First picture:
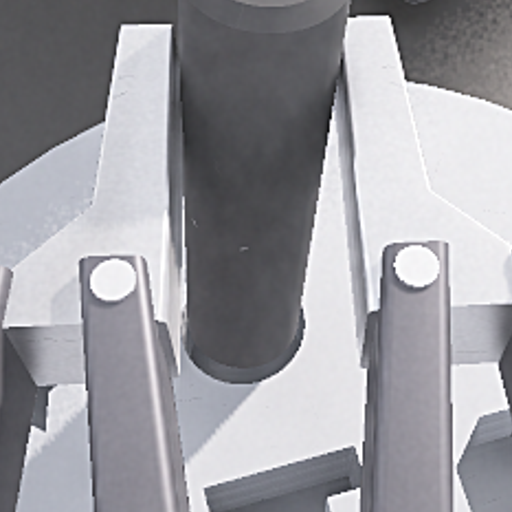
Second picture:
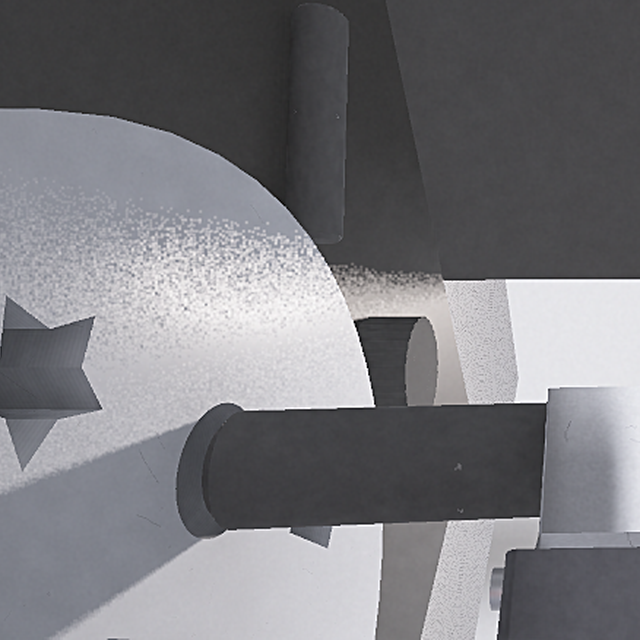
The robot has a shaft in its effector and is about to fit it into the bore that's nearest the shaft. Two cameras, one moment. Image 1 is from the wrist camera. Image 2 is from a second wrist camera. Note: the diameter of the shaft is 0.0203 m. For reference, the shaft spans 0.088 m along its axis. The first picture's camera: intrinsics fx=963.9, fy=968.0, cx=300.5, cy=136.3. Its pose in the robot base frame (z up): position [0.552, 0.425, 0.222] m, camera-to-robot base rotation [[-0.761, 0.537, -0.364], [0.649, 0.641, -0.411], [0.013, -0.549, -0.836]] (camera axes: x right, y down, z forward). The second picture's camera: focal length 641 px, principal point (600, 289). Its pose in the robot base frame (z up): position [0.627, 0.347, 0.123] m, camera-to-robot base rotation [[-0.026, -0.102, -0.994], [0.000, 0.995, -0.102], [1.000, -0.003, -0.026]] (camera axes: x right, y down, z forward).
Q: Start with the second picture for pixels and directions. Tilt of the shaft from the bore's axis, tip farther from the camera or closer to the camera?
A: closer
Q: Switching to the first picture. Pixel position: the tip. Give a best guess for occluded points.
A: (242, 321)
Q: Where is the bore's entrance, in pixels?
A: (242, 323)
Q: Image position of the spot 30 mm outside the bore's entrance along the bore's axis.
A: (235, 249)
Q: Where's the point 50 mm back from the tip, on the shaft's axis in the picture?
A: (253, 157)
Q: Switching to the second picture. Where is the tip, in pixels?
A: (226, 469)
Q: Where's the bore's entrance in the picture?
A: (220, 469)
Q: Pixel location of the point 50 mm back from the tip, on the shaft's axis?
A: (512, 459)
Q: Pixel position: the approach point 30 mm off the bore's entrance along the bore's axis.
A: (389, 469)
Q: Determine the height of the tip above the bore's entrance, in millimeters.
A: 1 mm
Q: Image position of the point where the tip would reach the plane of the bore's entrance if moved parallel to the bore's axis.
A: (220, 469)
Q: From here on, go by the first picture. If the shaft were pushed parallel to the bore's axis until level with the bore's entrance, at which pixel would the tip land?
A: (243, 323)
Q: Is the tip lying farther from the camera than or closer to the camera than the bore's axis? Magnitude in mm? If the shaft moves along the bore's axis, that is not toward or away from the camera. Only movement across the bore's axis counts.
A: 0 mm
